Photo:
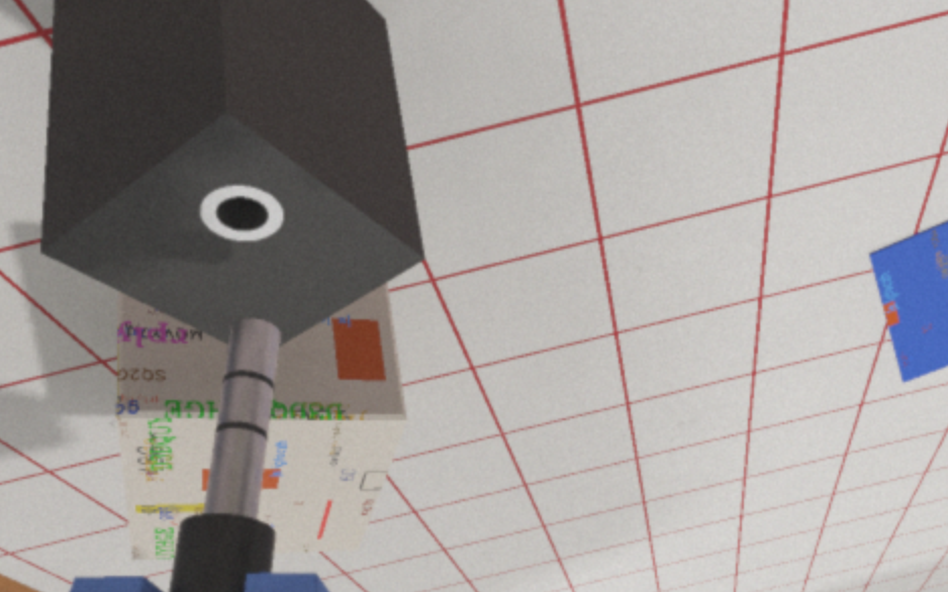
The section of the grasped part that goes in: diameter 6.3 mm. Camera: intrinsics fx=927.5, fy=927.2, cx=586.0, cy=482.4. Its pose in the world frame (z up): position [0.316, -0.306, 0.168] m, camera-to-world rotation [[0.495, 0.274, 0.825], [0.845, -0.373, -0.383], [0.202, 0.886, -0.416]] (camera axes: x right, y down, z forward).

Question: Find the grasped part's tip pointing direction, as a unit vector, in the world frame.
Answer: [0.08, 0.15, -0.99]
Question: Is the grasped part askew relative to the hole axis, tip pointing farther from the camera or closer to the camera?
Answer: Closer
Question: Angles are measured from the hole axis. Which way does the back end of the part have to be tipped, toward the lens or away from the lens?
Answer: Toward the lens
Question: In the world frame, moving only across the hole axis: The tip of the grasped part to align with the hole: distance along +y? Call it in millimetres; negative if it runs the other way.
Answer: 5.9
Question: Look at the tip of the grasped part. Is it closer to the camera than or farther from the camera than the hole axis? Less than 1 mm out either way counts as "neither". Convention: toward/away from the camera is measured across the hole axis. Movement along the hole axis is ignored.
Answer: Farther
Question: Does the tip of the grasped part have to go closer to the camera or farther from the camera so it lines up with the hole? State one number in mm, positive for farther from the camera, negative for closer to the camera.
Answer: -9.0
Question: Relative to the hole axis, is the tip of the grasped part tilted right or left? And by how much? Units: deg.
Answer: Right, 9 degrees
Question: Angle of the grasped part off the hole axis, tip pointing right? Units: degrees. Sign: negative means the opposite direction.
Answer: 9
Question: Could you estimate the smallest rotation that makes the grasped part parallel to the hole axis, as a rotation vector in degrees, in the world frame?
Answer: [-9, 5, 0]
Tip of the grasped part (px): (256, 325)
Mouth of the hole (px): (242, 214)
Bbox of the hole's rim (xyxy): [215, 196, 268, 231]
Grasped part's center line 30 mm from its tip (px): (228, 530)
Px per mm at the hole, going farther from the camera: 5.3
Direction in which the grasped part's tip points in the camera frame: [-0.03, -0.91, 0.42]
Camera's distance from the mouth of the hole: 13.6 cm
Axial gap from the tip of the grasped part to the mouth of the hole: 11.6 mm
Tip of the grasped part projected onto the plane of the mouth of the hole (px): (252, 259)
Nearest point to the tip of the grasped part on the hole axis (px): (246, 283)
